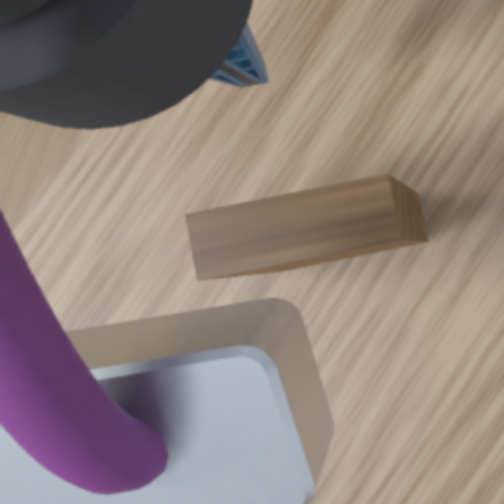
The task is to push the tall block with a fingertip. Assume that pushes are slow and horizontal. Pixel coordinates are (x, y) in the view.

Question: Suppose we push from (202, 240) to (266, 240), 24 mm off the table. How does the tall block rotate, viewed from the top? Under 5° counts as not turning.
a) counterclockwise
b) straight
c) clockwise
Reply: b
